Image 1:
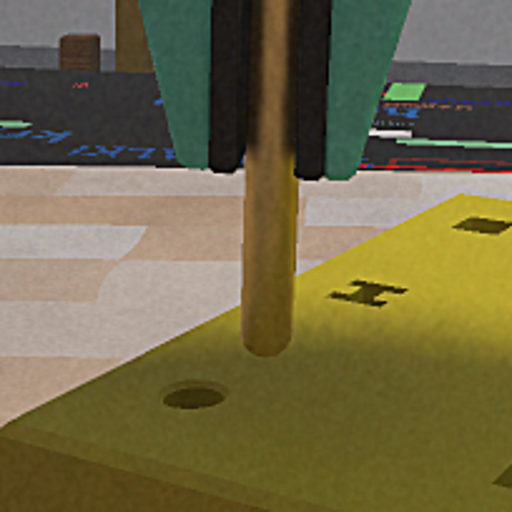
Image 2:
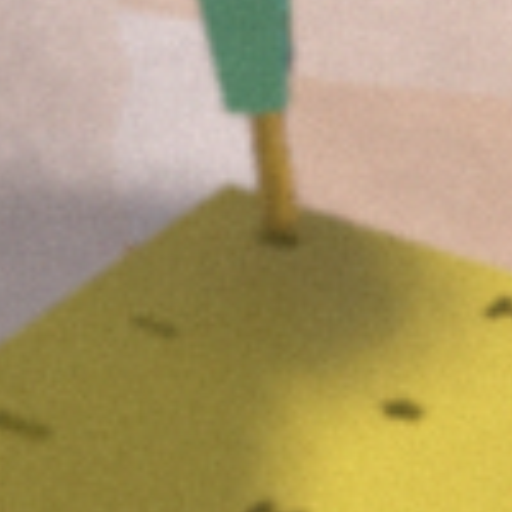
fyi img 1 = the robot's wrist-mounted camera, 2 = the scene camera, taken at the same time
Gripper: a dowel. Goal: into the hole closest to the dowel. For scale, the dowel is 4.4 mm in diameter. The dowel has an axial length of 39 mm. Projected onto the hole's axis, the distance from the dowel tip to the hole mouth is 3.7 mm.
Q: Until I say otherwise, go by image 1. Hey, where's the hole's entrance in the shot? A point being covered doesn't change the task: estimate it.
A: (193, 394)
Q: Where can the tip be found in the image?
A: (265, 352)
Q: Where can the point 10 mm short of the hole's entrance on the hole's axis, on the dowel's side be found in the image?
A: (194, 278)
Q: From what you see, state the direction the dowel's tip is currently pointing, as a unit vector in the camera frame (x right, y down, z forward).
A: [-0.08, 0.94, 0.32]
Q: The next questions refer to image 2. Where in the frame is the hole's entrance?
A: (278, 236)
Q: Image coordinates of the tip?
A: (282, 230)
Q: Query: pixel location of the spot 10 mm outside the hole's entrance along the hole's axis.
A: (287, 158)
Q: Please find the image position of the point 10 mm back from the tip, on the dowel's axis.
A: (271, 152)
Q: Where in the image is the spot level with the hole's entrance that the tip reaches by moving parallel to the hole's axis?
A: (278, 258)
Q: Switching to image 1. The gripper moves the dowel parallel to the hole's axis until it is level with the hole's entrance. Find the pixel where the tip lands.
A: (265, 394)
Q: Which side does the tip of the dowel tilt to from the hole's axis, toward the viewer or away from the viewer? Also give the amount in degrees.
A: away, 13°
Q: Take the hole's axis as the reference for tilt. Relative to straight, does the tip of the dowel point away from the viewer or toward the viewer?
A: away
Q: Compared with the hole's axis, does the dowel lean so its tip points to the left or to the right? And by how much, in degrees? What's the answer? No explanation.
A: left, 1°
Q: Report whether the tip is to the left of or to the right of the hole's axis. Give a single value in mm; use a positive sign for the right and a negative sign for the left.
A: +5.9
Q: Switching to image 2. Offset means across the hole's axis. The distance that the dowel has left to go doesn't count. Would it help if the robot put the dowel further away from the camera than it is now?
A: Yes
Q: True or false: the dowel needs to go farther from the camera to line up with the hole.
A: True
